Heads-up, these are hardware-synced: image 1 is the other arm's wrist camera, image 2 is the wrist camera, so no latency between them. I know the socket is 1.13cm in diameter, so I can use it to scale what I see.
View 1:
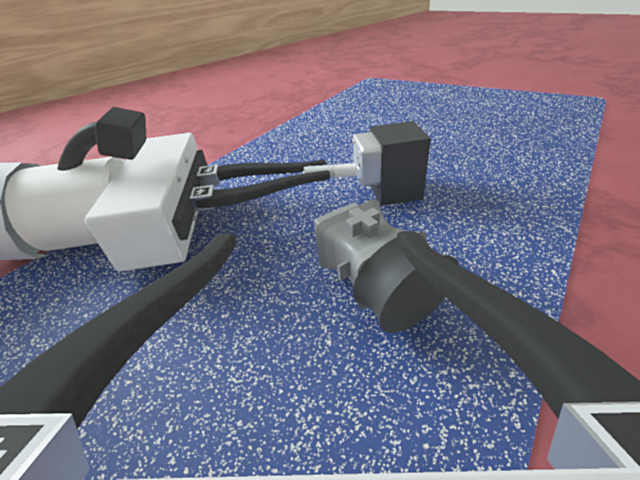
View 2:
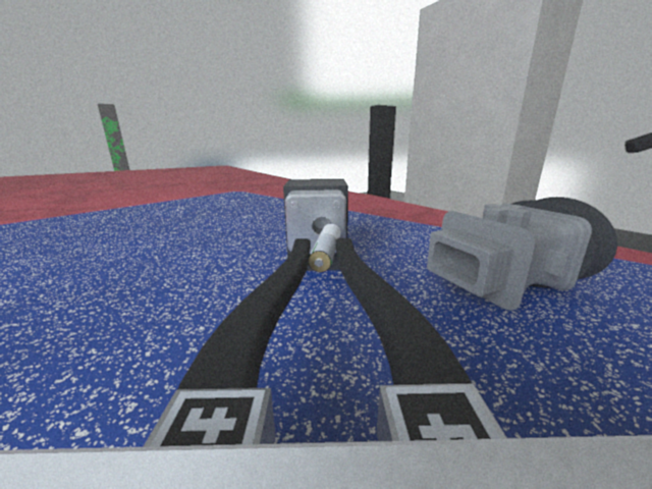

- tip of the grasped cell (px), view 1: (356, 169)
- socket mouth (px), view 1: (358, 163)
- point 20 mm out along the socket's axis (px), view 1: (335, 166)
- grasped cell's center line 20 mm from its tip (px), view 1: (332, 171)
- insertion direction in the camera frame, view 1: [0.99, -0.15, 0.05]
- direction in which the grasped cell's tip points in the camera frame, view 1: [1.00, -0.05, -0.07]
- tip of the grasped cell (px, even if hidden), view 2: (331, 232)
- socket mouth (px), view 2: (321, 226)
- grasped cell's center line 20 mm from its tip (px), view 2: (326, 243)
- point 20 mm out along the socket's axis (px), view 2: (321, 236)
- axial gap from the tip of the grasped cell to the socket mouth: 3.2 mm
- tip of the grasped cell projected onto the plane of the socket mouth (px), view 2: (331, 230)
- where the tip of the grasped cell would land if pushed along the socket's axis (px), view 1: (359, 169)
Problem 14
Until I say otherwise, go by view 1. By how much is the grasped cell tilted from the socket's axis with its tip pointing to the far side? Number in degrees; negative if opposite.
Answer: -8
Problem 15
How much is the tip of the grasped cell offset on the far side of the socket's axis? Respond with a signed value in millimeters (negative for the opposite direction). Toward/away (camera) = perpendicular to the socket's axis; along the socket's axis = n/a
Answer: -3.7
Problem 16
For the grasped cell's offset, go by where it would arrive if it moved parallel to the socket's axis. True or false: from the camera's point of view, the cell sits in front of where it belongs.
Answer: True
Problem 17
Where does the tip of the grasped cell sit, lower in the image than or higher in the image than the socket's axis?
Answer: lower
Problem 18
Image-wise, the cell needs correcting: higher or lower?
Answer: Higher
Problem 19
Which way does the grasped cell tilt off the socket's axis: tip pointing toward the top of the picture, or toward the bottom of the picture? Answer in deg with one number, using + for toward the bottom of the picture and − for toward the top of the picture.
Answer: 4
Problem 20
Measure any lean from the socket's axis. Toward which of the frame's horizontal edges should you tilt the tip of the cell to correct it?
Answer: Toward the top edge
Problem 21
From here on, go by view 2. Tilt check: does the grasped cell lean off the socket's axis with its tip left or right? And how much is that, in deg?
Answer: 9° right
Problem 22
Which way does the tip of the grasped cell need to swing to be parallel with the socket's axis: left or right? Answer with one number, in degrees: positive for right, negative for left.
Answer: -9
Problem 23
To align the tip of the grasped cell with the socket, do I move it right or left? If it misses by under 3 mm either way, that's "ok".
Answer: left
